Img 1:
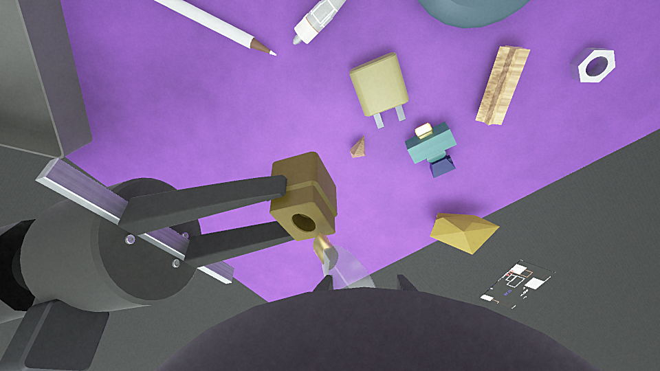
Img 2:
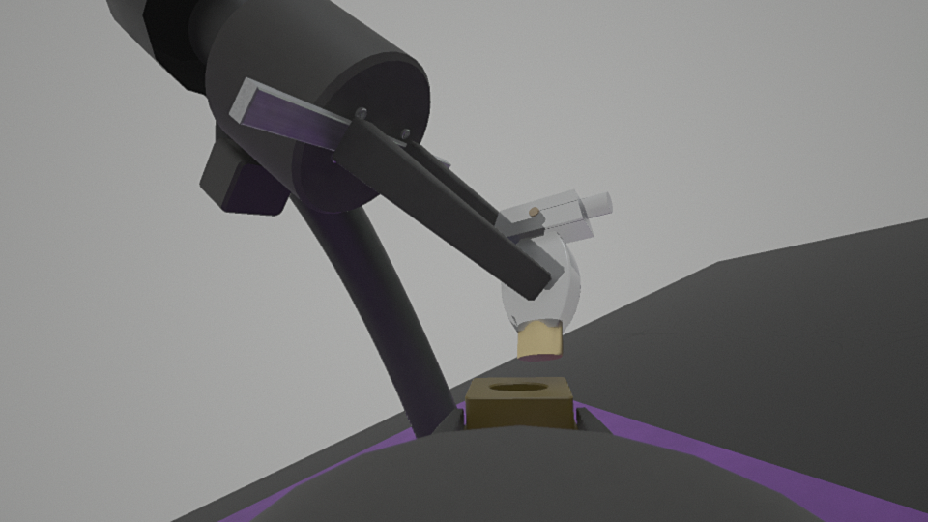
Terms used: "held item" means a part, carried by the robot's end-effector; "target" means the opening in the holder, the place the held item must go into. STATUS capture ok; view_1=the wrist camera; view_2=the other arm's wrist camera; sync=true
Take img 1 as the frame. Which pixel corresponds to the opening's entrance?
[304, 223]
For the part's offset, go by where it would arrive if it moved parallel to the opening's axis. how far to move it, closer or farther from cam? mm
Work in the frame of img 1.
closer, 4.5 mm
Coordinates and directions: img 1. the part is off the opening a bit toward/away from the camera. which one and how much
away, 4.5 mm
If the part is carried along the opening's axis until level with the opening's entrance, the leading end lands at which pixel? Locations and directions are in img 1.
[319, 228]
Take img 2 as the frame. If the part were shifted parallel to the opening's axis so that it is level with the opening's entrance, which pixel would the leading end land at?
[540, 381]
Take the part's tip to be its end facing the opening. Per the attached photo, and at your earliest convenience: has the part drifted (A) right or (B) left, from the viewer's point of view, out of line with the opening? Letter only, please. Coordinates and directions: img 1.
A
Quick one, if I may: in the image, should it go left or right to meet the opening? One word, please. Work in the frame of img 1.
left
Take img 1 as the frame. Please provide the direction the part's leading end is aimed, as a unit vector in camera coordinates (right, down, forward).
[-0.51, -0.61, 0.61]
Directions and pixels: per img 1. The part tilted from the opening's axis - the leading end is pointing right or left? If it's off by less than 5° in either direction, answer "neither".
left
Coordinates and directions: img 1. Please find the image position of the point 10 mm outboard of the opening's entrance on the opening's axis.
[303, 242]
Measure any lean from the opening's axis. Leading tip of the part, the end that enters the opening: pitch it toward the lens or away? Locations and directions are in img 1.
Toward the lens
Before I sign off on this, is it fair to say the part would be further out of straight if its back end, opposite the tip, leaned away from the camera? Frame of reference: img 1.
No
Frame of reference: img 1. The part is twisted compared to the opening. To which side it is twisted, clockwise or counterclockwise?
Clockwise
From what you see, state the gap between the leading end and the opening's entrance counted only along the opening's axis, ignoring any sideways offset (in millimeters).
7.8 mm
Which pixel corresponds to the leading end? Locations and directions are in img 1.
[319, 242]
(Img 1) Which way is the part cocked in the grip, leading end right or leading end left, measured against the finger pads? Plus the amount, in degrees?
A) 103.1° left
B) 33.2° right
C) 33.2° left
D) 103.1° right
C
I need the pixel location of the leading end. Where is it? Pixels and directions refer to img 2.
[539, 357]
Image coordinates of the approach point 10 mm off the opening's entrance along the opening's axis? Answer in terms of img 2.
[516, 354]
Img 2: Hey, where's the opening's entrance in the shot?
[518, 386]
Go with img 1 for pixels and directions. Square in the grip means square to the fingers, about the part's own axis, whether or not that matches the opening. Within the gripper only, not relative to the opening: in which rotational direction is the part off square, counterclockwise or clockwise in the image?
Clockwise
